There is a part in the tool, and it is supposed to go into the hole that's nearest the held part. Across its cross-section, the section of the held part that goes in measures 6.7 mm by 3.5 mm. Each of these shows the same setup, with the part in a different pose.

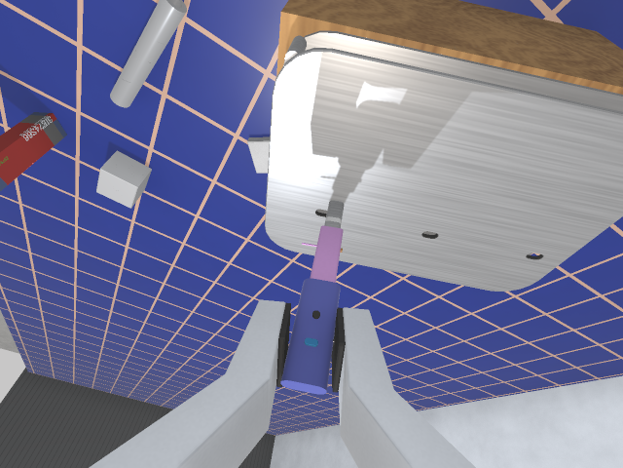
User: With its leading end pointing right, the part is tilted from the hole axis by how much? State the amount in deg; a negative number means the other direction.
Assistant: 2

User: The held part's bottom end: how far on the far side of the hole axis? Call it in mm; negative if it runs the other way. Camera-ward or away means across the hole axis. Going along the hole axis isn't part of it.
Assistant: -7.9

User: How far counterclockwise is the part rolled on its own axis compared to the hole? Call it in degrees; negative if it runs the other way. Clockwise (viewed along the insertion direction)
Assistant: 6

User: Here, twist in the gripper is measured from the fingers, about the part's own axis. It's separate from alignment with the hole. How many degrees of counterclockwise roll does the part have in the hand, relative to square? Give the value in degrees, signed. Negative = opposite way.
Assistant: 0

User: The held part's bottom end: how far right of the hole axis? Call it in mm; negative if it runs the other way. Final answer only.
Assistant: 5.3

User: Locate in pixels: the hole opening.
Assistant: (323, 213)

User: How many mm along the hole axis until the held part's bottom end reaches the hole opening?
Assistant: 0.9 mm

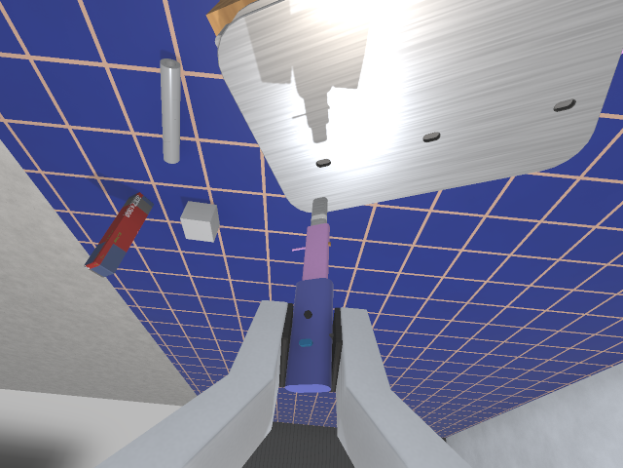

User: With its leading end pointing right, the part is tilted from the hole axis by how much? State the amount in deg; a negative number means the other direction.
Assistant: 0

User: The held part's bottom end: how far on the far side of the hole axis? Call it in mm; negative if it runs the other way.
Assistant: 0.1

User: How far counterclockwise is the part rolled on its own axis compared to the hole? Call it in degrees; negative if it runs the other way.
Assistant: 0

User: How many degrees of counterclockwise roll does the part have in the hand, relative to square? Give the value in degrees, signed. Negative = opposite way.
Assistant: 22

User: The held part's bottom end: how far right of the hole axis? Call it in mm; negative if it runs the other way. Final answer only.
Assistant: -0.1

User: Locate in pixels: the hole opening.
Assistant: (323, 163)

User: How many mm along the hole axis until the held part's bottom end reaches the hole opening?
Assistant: 26.9 mm

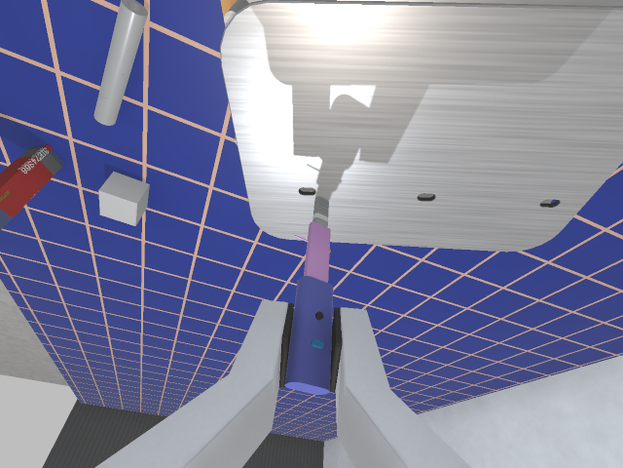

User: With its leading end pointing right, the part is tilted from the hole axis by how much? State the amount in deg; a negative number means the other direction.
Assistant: 0

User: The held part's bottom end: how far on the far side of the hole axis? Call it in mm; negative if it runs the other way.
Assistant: 3.4

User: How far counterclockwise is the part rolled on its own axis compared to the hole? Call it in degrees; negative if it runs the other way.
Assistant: -30

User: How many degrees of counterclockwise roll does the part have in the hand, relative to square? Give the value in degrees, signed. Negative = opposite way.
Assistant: -27

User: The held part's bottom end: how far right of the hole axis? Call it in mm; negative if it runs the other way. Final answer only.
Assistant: 6.7

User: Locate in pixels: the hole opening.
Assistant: (307, 191)

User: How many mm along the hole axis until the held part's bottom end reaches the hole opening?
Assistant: 1.0 mm

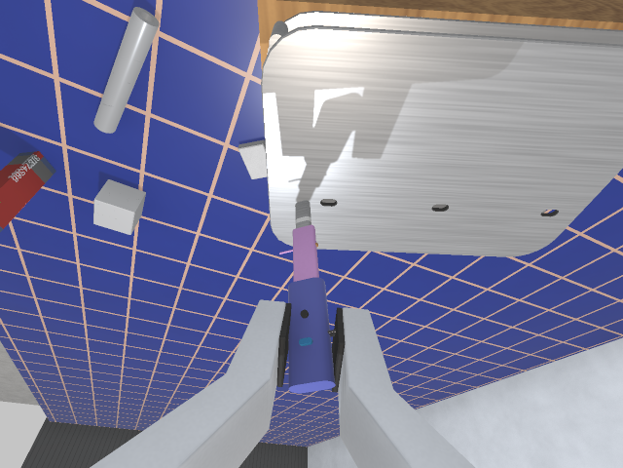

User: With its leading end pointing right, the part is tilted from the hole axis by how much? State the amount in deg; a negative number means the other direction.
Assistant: -4

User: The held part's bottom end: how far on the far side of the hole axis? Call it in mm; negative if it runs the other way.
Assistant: -0.8

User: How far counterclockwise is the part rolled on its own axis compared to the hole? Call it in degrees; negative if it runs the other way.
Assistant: 20

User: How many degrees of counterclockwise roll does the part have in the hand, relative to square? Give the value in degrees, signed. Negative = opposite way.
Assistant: 20

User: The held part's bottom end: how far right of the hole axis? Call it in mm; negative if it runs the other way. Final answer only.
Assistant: -11.7

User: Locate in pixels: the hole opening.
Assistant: (328, 202)

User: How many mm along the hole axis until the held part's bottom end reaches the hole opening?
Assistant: 1.8 mm

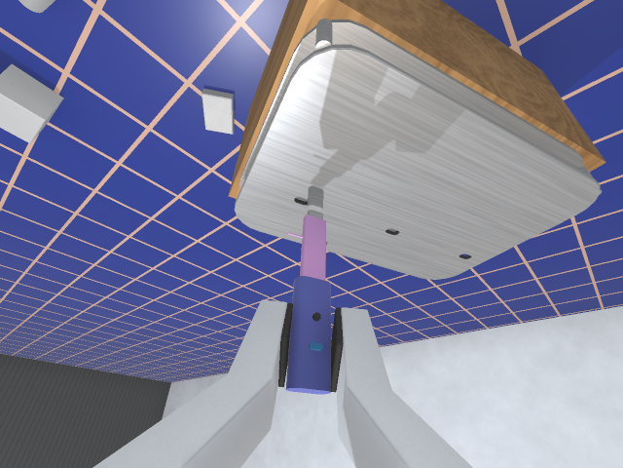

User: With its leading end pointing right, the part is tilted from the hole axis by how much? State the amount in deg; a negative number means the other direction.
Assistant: 0

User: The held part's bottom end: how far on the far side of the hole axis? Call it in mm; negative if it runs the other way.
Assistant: -11.4

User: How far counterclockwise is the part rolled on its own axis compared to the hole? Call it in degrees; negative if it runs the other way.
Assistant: 1

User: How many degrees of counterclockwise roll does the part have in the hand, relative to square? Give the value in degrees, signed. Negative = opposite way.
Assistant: -22

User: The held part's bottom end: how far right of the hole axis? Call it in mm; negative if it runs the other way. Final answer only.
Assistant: 5.7

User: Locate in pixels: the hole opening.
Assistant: (302, 201)

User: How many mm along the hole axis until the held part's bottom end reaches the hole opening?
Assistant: 2.8 mm

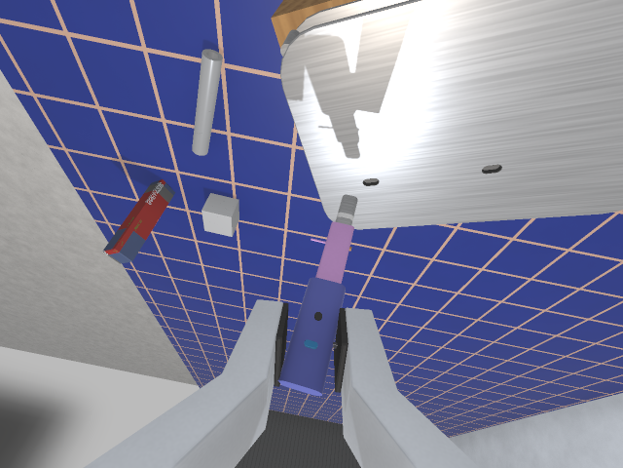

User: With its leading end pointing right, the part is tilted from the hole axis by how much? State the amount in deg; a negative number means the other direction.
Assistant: 6

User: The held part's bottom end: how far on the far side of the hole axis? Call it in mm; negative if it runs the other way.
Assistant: -5.8

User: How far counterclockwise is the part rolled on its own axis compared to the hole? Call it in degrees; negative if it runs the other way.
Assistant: -18

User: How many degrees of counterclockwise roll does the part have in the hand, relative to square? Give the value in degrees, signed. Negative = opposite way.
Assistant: 0

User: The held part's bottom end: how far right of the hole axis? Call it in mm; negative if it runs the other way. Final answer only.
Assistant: -8.6

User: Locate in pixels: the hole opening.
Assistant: (370, 182)

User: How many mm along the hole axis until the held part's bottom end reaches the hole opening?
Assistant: 17.8 mm

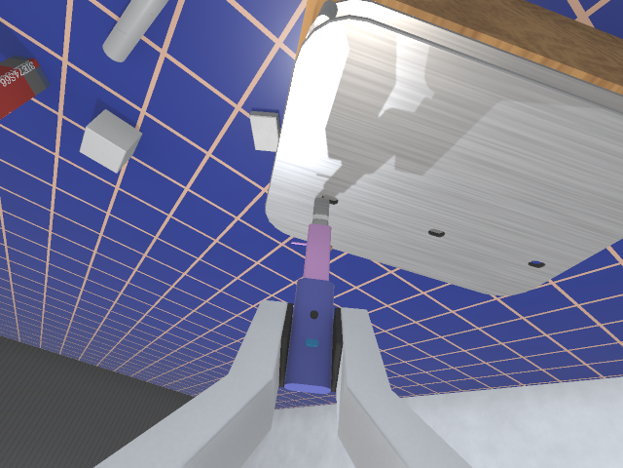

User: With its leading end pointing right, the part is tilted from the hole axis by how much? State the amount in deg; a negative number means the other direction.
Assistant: -5

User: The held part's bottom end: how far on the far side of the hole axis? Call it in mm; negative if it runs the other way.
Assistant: 0.9

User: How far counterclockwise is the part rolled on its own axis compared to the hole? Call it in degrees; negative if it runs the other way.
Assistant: 9

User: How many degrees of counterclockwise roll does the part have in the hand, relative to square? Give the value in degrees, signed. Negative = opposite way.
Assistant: -3

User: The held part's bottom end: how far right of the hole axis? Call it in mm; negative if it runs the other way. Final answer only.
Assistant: -3.3

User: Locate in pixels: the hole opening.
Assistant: (329, 199)

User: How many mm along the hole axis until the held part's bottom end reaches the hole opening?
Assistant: 0.5 mm

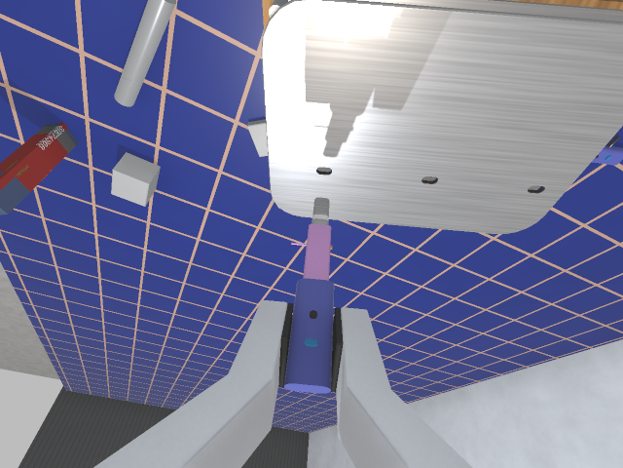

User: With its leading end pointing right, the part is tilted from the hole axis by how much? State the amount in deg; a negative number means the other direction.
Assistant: 0

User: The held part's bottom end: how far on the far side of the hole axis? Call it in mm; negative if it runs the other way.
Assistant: 0.0

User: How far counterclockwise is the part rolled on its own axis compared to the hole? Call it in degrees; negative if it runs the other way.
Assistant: 0

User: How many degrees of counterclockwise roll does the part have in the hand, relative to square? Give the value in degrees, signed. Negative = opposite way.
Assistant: 0

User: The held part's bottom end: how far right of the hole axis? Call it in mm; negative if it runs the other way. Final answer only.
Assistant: 0.0

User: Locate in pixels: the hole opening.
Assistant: (324, 171)

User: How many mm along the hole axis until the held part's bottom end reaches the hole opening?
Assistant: 20.7 mm
